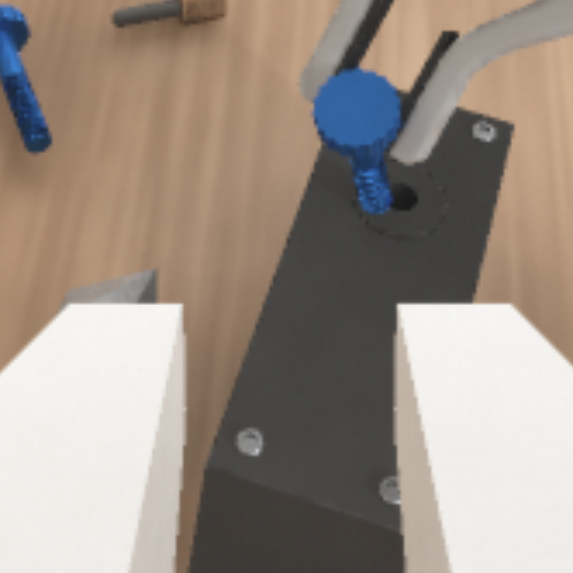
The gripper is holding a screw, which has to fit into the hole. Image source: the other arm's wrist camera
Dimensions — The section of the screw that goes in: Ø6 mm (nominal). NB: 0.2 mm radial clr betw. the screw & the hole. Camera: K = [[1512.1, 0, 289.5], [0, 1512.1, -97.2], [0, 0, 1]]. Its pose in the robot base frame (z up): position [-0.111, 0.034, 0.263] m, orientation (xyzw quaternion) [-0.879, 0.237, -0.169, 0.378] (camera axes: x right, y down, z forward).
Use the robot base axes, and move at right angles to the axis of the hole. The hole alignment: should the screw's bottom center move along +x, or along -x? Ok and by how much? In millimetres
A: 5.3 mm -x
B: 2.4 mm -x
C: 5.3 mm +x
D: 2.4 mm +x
C
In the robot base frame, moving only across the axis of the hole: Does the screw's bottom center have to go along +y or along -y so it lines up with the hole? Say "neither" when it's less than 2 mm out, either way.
neither
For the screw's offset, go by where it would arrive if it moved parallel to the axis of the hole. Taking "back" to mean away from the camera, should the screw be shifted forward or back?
back
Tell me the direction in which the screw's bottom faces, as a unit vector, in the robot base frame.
[0.33, 0.05, -0.94]
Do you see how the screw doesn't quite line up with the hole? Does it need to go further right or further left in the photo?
It needs to go further right.
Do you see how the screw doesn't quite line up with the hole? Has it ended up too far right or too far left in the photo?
It's ended up too far left.
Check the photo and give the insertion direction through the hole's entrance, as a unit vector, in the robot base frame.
[0.00, 0.00, -1.00]
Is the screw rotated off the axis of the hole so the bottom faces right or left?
Right
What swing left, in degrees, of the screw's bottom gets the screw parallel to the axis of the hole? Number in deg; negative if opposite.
11
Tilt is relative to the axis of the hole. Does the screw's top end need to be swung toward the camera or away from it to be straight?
The top end needs to be swung away from the camera.
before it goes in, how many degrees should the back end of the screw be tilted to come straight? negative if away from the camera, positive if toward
-16°
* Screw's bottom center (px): (375, 199)
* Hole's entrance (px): (400, 196)
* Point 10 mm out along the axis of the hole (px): (409, 162)
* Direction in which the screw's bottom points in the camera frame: [0.13, 0.58, 0.81]
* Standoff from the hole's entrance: 1.5 mm
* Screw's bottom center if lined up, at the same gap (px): (401, 191)
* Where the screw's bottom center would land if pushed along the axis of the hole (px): (374, 204)
